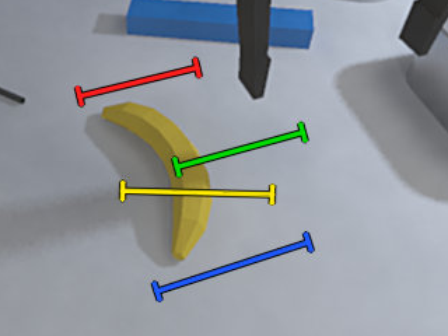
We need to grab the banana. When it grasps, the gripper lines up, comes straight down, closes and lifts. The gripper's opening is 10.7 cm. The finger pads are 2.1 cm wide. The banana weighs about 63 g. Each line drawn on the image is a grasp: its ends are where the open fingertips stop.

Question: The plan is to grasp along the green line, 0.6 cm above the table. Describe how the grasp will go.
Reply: A finger hits the banana on the way in.
